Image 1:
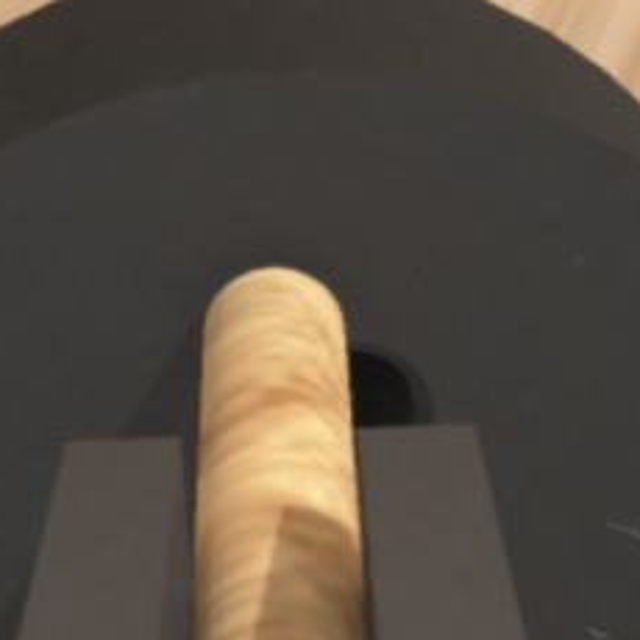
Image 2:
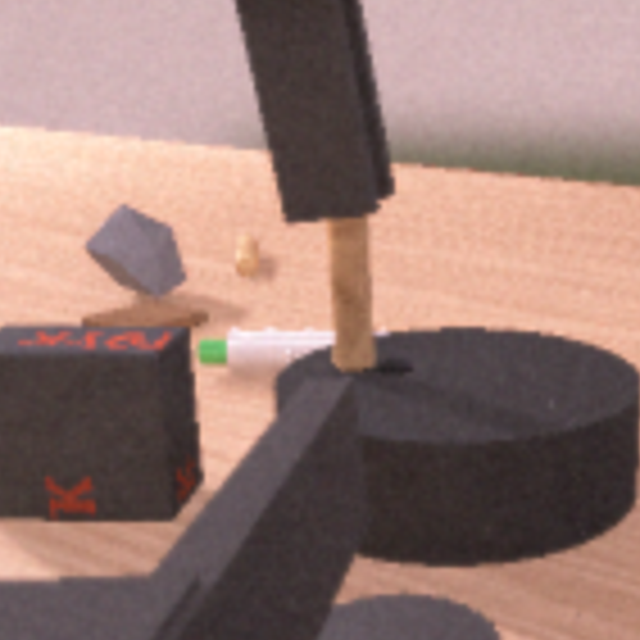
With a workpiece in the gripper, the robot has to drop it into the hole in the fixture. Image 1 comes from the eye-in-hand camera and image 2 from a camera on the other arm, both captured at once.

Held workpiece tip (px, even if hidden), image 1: [274, 327]
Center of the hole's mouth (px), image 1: [348, 421]
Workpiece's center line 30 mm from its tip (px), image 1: [278, 588]
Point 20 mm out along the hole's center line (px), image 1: [393, 583]
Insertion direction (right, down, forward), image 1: [-0.05, -0.45, 0.89]
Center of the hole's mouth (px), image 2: [394, 366]
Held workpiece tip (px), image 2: [354, 365]
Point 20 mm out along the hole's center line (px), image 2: [391, 272]
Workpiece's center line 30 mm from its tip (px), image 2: [347, 222]
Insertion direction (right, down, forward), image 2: [-0.02, 0.95, 0.32]
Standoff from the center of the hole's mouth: 1.2 mm
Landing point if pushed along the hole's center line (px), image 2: [355, 371]
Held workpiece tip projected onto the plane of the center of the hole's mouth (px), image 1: [272, 319]

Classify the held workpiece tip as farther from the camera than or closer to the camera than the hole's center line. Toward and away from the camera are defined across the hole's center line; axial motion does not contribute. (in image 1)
Closer

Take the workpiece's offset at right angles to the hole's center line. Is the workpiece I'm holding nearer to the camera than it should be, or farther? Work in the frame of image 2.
It's nearer than it should be.

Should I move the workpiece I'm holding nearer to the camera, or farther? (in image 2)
I should move it farther.

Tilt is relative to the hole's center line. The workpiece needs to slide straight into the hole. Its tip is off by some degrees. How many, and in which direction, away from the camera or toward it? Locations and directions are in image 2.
5 degrees, away from the camera.

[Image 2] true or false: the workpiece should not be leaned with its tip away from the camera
true
